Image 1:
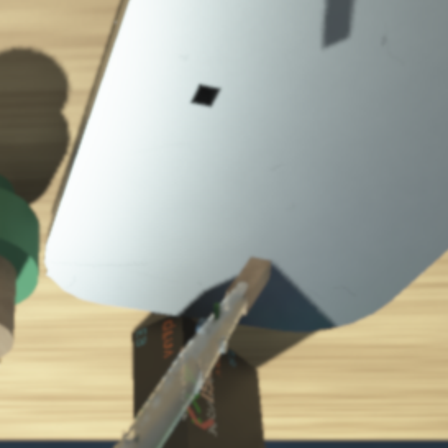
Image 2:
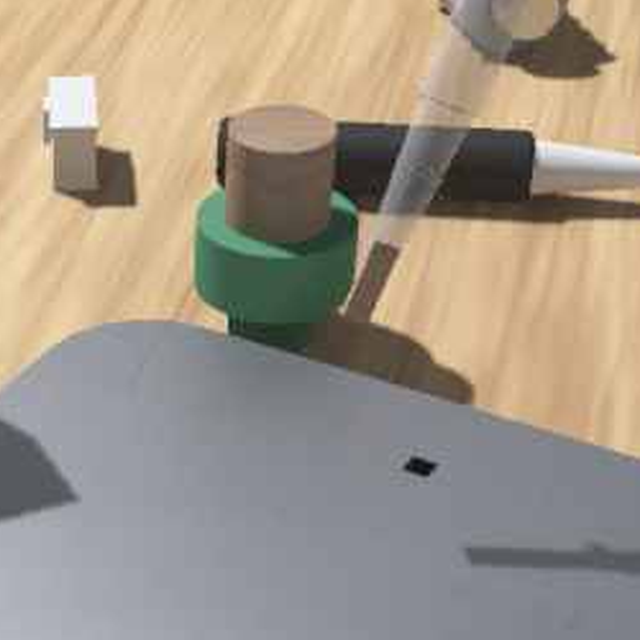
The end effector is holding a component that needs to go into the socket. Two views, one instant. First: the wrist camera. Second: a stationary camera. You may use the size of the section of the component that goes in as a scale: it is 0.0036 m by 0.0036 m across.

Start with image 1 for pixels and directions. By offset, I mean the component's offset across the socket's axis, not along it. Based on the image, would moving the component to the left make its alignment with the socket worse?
No
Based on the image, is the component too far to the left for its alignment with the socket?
No
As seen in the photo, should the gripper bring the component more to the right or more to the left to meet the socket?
It should bring it more to the left.
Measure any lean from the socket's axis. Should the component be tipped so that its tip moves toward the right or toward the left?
Its tip should move toward the left.
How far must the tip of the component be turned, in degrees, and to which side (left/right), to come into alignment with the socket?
24 degrees, left
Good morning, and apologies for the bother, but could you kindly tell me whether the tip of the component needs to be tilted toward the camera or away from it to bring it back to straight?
Toward
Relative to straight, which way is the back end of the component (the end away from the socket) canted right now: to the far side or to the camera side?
Camera side
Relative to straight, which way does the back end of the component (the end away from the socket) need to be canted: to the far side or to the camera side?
Far side
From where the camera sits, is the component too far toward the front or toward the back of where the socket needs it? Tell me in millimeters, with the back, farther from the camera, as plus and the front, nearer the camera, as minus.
+12 mm
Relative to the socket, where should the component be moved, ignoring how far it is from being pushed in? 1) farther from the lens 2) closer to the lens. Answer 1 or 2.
2
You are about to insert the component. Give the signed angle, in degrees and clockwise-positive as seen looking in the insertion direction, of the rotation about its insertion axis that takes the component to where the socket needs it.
+25°
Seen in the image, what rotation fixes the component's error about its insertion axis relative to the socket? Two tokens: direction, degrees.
clockwise 25
